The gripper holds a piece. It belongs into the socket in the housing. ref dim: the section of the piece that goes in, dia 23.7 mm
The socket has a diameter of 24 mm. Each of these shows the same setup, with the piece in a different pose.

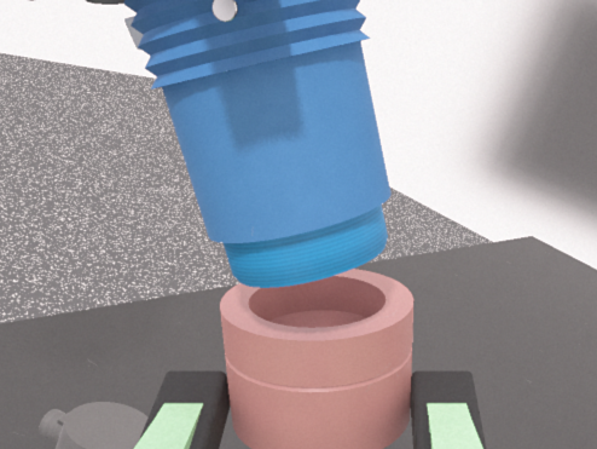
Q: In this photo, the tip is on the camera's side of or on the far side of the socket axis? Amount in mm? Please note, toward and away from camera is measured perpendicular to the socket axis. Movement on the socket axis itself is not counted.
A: Camera's side, 13.9 mm
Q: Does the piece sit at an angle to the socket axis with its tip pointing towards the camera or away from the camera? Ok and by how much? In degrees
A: Towards, 4°
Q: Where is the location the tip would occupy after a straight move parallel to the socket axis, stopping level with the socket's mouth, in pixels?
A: [314, 332]
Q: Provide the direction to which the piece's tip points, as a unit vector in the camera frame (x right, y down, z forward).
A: [0.21, 0.89, 0.41]

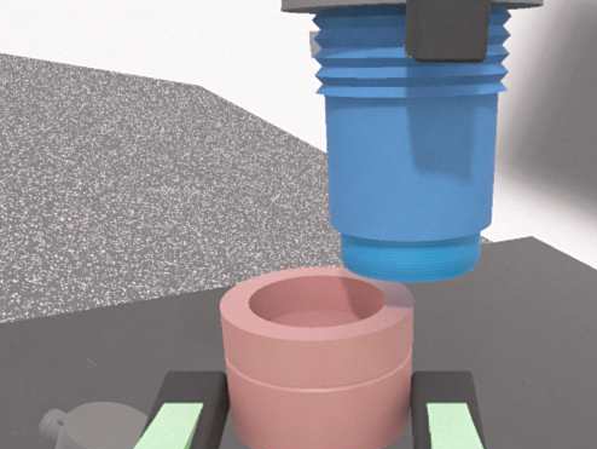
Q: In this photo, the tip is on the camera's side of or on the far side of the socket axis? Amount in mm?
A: Far side, 0.8 mm
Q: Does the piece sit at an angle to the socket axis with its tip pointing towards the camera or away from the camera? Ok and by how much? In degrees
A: Towards, 3°
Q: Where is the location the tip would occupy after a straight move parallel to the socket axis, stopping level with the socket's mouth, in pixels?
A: [409, 297]
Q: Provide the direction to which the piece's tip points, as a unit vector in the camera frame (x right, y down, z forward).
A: [0.02, 0.91, 0.41]

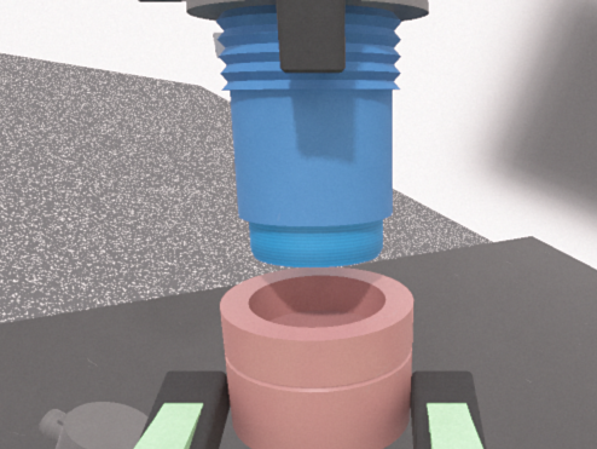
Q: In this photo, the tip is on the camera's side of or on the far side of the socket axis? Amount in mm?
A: Far side, 7.5 mm
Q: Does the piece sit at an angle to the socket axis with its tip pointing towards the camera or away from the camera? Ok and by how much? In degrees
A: Towards, 7°
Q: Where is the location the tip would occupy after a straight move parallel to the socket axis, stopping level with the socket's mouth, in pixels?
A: [318, 283]
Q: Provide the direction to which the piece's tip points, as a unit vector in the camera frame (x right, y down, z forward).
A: [0.00, 0.94, 0.35]

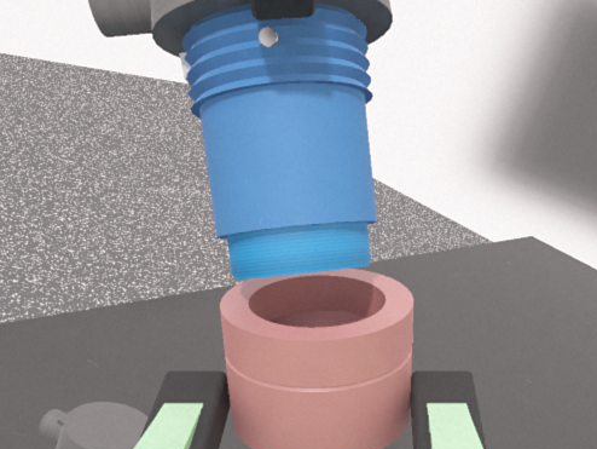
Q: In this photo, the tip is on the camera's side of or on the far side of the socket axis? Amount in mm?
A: Camera's side, 0.6 mm
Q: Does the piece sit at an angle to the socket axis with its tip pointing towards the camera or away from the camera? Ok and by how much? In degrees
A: Towards, 20°
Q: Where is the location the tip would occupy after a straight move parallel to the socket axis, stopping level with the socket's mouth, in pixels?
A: [304, 301]
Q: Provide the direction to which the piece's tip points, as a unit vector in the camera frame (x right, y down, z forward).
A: [0.10, 0.98, 0.14]

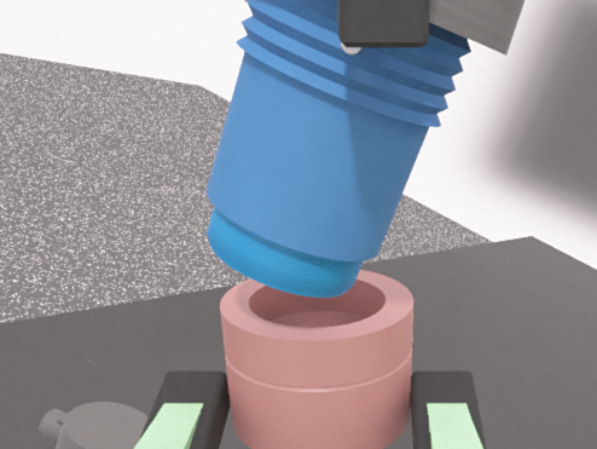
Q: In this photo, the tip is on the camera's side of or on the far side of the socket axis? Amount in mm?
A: Camera's side, 9.8 mm
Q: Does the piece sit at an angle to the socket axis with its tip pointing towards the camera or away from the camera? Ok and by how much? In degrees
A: Away, 3°
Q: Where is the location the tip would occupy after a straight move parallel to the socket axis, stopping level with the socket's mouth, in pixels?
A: [285, 323]
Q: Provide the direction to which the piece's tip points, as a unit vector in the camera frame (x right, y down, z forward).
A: [-0.36, 0.83, 0.43]

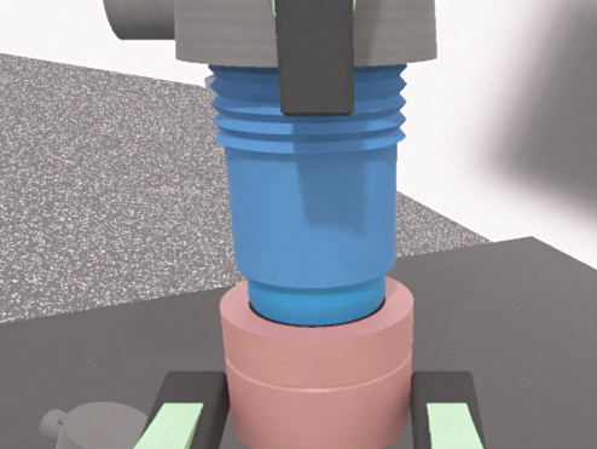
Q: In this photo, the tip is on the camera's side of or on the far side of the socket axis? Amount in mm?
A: 0.0 mm
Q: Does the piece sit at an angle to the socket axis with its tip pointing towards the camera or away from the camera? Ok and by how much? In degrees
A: 0°
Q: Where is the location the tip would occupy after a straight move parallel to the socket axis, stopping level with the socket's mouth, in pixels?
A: [317, 299]
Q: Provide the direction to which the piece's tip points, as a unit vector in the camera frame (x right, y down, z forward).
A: [0.00, 0.89, 0.46]

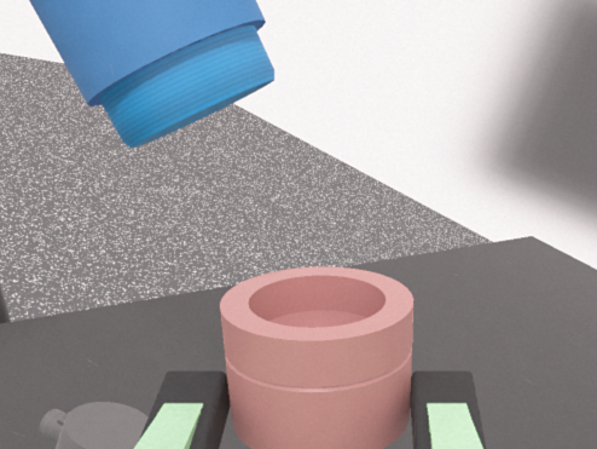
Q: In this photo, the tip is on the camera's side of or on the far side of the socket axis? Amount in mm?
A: Camera's side, 6.7 mm
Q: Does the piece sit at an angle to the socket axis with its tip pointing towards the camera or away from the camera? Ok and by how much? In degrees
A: Towards, 9°
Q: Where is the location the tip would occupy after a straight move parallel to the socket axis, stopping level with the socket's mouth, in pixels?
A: [225, 320]
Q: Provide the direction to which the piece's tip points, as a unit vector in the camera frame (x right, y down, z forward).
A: [0.41, 0.84, 0.35]
